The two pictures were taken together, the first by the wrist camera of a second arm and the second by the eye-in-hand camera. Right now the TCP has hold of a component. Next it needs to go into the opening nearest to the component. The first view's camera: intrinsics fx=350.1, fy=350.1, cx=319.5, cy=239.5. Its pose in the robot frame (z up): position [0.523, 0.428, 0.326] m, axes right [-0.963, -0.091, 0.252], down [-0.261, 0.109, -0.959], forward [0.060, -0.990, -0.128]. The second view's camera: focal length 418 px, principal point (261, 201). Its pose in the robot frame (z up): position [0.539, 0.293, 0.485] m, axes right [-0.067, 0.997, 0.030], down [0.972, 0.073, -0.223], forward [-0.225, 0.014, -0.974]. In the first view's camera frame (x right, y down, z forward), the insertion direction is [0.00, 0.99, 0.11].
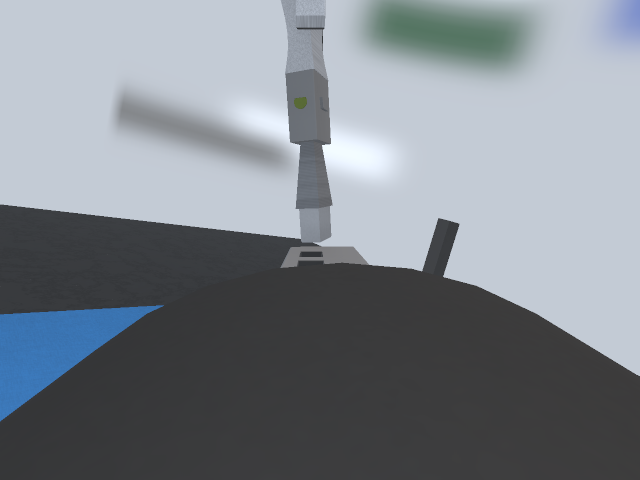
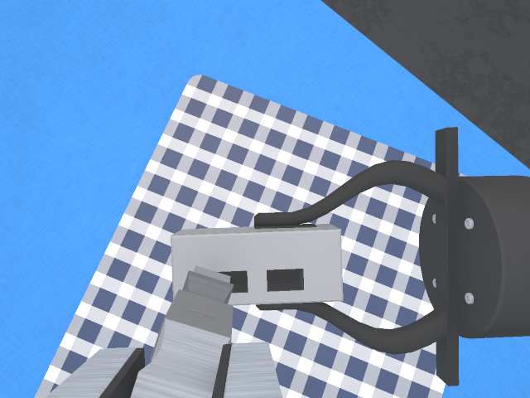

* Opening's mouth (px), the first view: (311, 253)
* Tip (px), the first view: (316, 239)
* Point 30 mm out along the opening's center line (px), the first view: (311, 181)
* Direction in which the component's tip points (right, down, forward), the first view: [0.06, 0.99, 0.14]
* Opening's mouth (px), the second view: (229, 282)
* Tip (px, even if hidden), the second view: (210, 280)
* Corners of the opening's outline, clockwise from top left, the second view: (210, 272), (246, 271), (247, 291), (211, 293)
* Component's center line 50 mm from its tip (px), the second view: (197, 325)
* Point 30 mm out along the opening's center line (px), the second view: (223, 300)
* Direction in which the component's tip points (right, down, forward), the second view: [-0.05, -0.08, 1.00]
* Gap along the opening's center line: 5.2 mm
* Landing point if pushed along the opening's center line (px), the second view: (211, 277)
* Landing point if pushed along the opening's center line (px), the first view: (316, 251)
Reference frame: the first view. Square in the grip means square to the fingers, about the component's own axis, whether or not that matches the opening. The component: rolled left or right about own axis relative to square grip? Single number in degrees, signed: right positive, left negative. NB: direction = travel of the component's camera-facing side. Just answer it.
-20
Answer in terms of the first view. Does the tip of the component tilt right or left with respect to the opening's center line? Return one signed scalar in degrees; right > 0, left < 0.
3
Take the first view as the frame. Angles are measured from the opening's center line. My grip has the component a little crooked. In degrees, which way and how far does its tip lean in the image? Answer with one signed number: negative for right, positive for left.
-3°
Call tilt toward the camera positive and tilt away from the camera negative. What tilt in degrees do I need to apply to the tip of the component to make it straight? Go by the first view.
+2°
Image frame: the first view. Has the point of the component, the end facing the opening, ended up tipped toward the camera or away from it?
Away from it
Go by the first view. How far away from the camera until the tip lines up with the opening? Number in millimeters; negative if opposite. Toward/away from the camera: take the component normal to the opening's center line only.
-7.5
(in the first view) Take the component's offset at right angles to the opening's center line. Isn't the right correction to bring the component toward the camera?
Yes
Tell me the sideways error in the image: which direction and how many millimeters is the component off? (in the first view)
Right, 2.4 mm
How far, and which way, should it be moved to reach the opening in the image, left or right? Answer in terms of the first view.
2.4 mm left
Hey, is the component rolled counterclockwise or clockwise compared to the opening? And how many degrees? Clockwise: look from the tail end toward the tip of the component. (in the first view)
Clockwise, 20 deg
